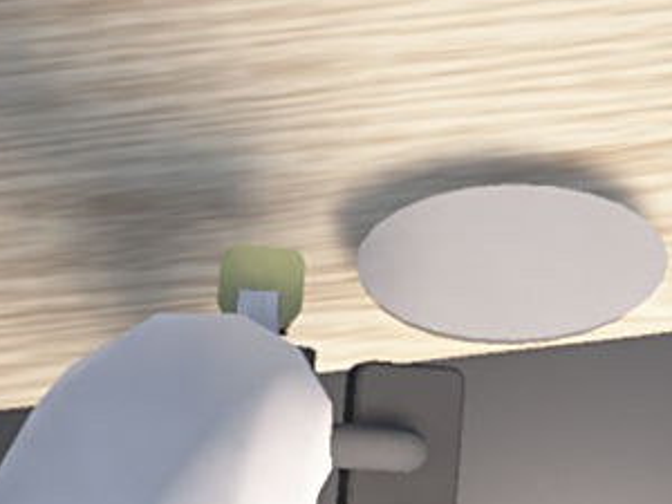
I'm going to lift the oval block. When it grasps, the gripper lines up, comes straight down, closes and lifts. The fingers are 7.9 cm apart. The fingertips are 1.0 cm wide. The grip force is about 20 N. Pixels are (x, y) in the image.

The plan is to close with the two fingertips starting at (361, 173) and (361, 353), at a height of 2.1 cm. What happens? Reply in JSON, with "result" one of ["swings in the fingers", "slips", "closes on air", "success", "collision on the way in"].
{"result": "slips"}
